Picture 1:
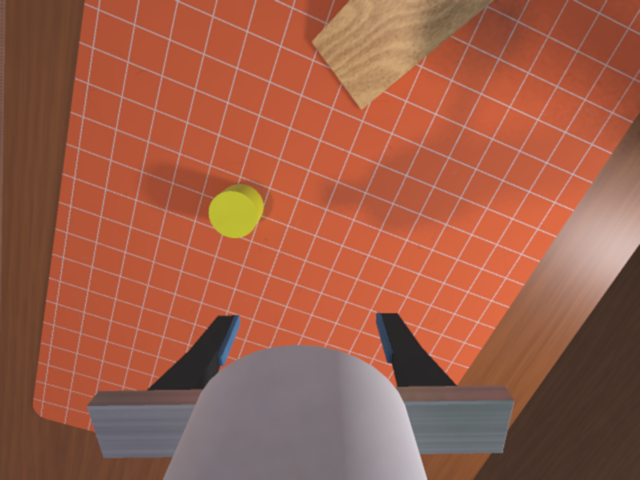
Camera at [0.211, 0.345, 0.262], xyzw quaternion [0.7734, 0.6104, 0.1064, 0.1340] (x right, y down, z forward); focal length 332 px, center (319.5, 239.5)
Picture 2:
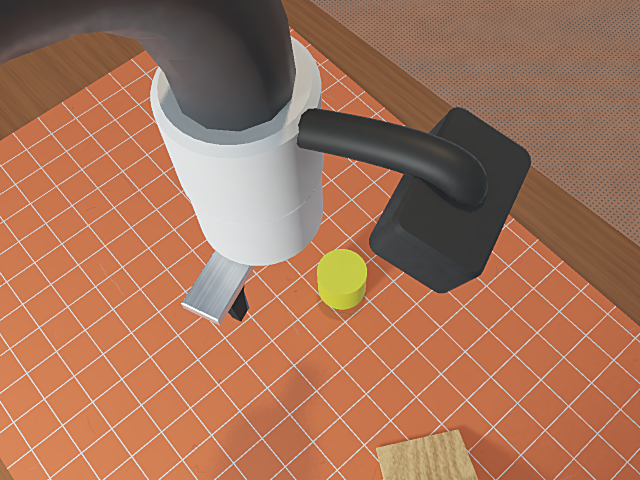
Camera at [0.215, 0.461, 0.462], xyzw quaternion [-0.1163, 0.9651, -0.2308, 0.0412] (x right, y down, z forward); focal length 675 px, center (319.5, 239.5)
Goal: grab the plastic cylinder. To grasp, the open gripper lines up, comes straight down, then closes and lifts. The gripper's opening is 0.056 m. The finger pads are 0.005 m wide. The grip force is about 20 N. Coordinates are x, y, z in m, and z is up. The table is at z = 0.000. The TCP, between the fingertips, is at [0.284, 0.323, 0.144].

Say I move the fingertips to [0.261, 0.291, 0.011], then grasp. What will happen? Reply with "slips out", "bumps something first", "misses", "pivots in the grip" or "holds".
bumps something first

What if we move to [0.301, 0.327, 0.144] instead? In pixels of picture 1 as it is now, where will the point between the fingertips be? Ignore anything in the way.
[326, 349]

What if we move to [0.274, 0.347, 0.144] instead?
[361, 283]
